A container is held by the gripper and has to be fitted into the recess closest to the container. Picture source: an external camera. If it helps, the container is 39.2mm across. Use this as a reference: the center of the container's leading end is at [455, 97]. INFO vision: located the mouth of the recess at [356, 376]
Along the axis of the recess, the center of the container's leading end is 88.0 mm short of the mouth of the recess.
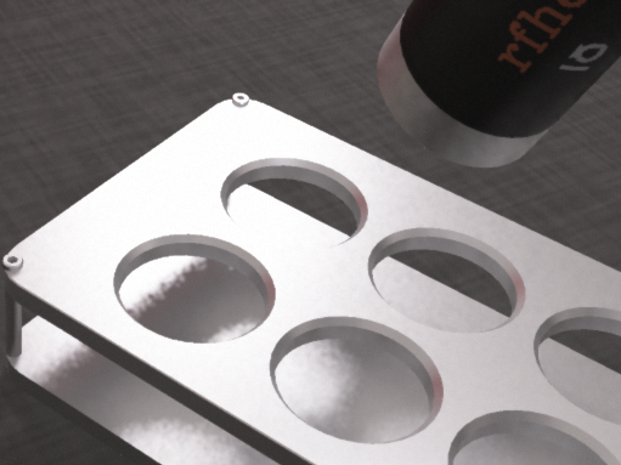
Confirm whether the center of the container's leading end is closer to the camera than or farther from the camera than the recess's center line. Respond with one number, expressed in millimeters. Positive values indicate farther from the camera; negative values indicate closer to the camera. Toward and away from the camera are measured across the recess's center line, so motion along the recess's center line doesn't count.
3.0

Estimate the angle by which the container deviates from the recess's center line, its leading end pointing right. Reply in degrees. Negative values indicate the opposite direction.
-16.5

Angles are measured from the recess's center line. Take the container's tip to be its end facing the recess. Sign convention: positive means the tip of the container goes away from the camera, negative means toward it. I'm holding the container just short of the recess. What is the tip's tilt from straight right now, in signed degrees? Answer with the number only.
14.2

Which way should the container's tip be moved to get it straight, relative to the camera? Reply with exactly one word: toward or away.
toward

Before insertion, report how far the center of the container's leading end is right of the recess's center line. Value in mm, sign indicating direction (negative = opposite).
2.8

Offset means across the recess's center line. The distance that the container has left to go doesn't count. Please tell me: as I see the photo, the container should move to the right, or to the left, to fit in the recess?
To the left

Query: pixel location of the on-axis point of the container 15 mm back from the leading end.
[491, 53]

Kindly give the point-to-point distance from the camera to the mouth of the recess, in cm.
31.0 cm

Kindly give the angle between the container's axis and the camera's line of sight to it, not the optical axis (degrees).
48.3

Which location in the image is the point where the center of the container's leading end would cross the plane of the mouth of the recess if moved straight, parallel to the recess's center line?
[368, 372]

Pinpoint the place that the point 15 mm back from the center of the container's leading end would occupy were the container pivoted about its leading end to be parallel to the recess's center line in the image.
[474, 36]
